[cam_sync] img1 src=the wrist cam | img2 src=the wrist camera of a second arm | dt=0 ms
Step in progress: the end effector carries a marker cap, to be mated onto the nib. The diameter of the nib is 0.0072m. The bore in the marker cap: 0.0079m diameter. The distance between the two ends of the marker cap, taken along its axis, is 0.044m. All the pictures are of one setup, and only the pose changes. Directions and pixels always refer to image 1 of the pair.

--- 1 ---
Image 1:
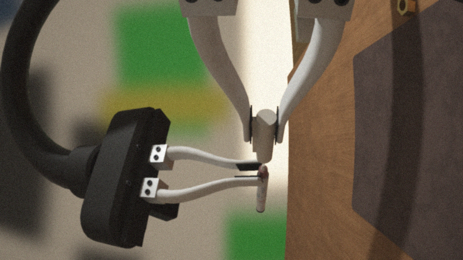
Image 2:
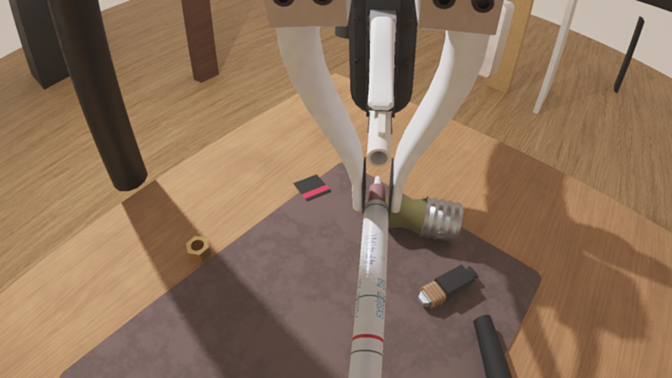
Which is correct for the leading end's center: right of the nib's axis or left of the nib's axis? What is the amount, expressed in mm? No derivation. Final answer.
0 mm
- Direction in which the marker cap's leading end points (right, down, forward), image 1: [0.08, 0.54, 0.84]

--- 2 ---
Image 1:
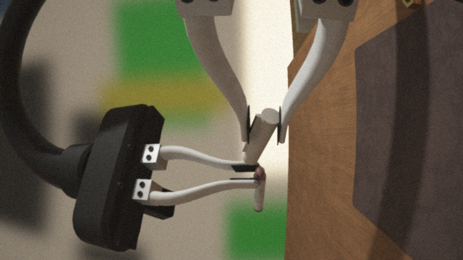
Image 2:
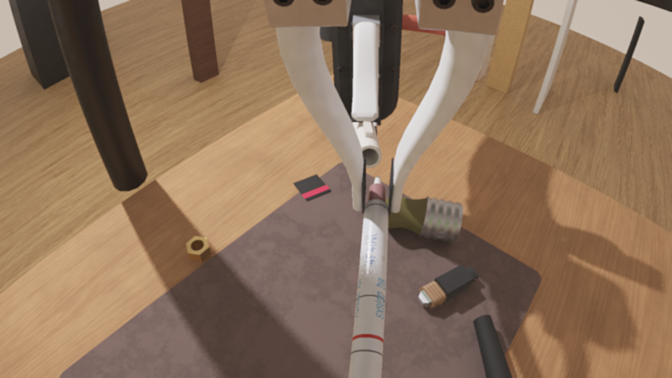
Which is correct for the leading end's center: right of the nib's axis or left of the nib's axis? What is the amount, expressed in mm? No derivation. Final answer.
Left, 7 mm
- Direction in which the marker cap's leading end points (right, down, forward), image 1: [-0.19, 0.58, 0.79]

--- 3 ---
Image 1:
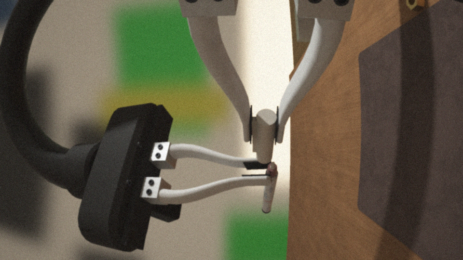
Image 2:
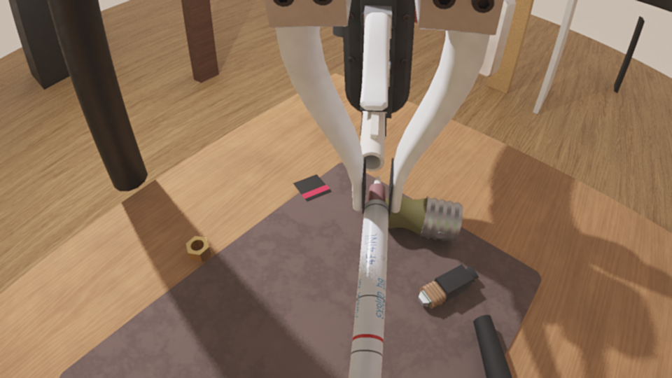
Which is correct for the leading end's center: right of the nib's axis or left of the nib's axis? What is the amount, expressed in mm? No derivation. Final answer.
Left, 6 mm
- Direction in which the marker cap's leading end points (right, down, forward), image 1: [0.08, 0.55, 0.83]
